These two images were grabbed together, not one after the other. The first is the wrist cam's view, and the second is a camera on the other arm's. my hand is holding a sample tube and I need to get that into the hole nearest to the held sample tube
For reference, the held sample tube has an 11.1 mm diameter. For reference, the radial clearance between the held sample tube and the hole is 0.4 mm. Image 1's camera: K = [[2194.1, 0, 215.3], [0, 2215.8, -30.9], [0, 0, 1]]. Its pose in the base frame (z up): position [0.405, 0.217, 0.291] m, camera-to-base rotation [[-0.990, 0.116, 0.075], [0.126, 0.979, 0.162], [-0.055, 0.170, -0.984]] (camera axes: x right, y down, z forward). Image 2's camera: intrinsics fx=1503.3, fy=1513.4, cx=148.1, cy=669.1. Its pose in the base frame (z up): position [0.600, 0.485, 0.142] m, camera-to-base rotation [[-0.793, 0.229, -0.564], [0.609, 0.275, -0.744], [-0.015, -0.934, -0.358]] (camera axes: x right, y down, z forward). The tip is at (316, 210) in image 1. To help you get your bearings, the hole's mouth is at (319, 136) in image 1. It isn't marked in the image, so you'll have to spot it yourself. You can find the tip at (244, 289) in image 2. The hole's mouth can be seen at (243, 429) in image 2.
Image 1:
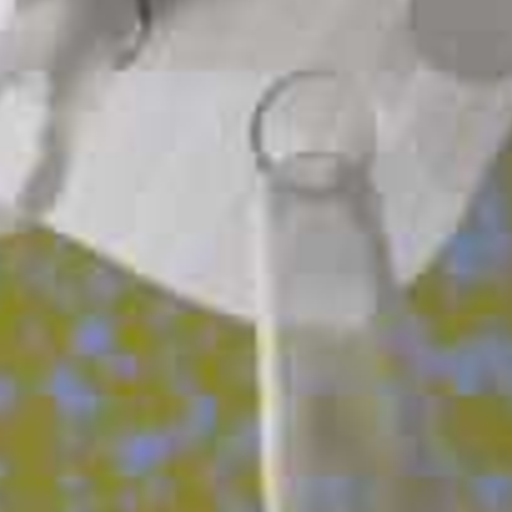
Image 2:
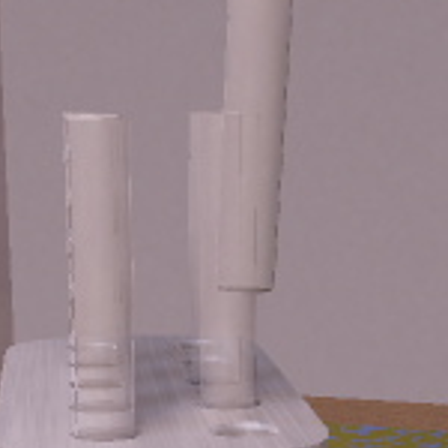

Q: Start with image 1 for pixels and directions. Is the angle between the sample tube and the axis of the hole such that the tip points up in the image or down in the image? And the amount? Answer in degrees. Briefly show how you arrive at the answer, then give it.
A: Tip at (316, 210)
50 mm back along its center line: (349, 440)
If it were straight, that would be at (308, 428)
The difference has a component of 11.6 px down in the image
At about 14.98 px/mm, that's 11.6 / 14.98 = 0.8 mm
Its tail end leans asin(0.8 / 50) = 1° that way, so its tip points up in the image
=> up, 1 degree
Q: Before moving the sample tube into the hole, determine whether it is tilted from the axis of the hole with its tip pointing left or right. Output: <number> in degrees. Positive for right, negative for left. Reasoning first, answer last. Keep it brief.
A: Tip at (316, 210)
50 mm back along its center line: (349, 440)
If it were straight, that would be at (308, 428)
The difference has a component of 41.0 px right
At about 15.64 px/mm, that's 41.0 / 15.64 = 2.6 mm
Its tail end leans asin(2.6 / 50) = 3° that way, so its tip points left
=> -3
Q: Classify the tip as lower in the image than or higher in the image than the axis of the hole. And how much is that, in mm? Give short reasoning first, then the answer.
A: Tip at (316, 210), hole at (319, 136)
Gap along the axis ≈ 26.1 mm
Pushed straight in, it lands at (318, 136)
Its miss has a component of 0.3 px up in the image
Scale that way ≈ 10.01 px/mm
Offset = 0.3 / 10.01 = 0.0 mm
=> 0.0 mm
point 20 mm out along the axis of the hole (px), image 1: (317, 191)
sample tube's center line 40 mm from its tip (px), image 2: (257, 54)
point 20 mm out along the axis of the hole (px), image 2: (244, 322)
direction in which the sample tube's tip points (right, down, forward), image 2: [-0.04, 0.94, 0.35]
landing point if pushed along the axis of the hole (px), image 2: (242, 430)
